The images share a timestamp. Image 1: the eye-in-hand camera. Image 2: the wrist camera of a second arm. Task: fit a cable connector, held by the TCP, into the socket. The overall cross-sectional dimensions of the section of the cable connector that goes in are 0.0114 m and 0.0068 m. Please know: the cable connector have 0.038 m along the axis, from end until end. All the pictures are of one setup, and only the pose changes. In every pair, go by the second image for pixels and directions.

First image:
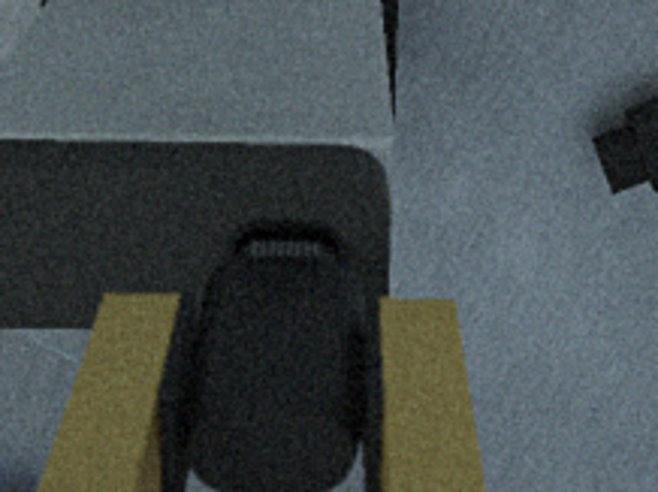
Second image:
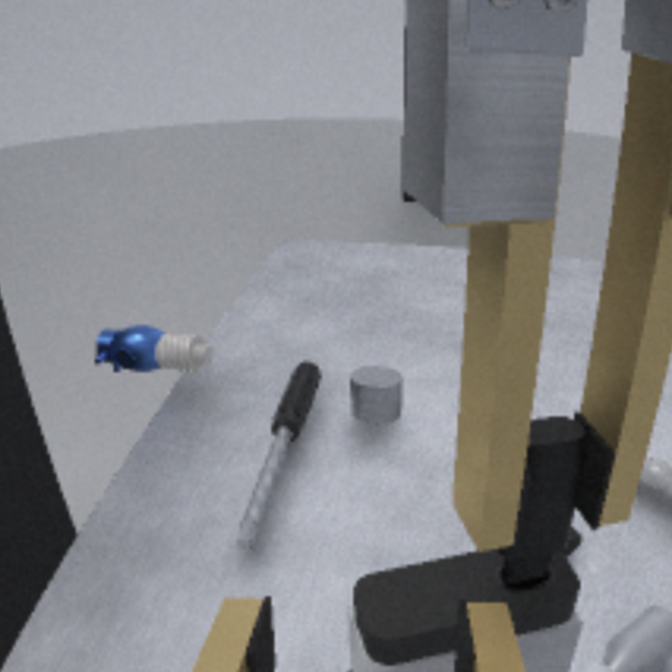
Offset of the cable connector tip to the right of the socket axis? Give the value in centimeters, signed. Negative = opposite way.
0.00

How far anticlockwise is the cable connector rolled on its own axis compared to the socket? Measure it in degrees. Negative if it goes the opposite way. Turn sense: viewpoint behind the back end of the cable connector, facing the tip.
0

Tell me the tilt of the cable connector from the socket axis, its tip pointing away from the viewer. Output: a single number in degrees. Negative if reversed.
0

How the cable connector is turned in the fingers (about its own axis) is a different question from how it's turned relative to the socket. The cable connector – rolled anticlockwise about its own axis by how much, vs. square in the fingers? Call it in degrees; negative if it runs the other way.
0
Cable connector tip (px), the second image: (526, 565)

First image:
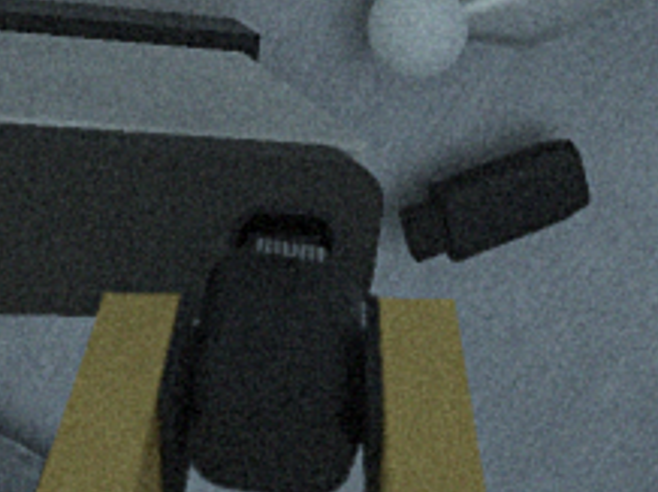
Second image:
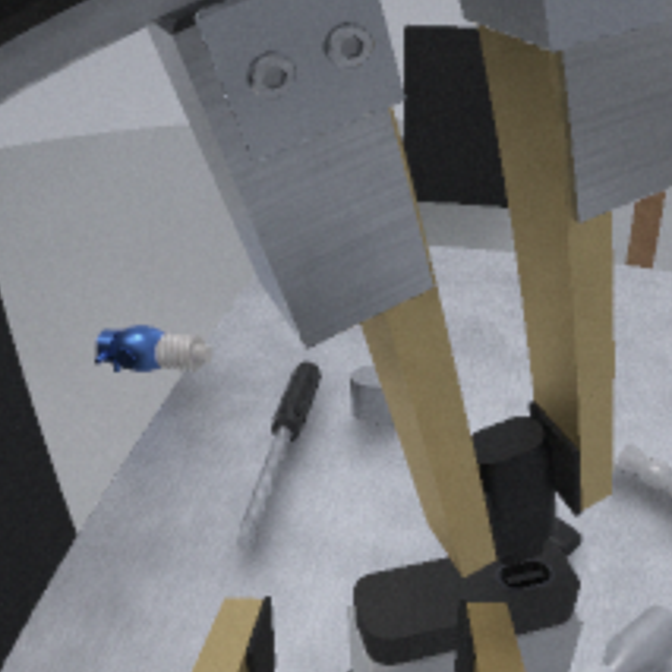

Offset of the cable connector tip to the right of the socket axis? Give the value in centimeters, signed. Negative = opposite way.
-0.20

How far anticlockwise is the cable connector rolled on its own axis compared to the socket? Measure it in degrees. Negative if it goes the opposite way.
-1

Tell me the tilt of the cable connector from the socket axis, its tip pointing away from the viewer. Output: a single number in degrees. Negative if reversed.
+16

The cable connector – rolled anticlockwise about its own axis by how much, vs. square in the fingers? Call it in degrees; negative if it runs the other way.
-9
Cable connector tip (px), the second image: (521, 548)

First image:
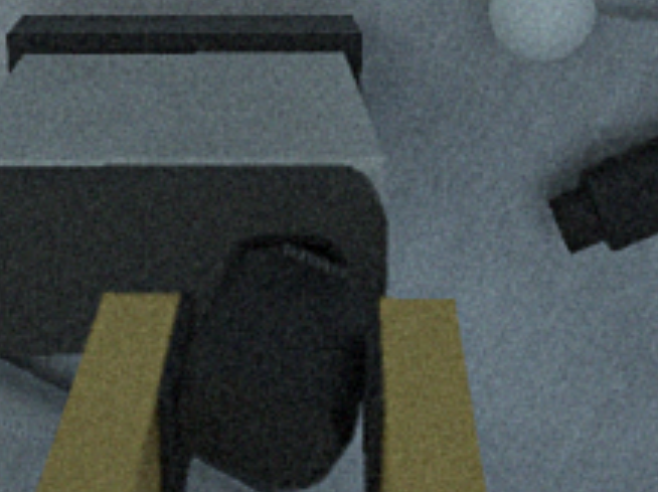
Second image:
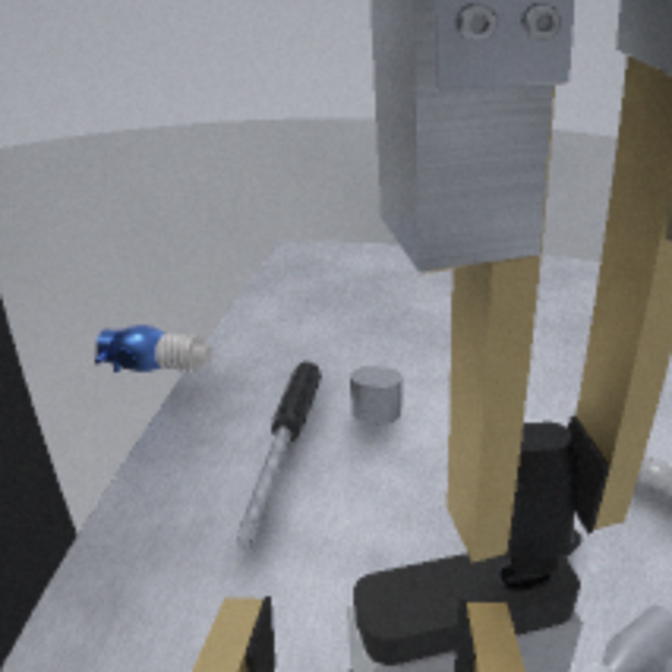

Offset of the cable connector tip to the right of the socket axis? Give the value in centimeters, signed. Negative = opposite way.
+0.18

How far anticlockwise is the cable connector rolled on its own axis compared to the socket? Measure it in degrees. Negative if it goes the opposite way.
-22

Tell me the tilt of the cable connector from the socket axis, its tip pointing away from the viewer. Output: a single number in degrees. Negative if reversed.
+6

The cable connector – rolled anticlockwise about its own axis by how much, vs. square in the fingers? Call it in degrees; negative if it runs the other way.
-22
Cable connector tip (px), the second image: (535, 563)
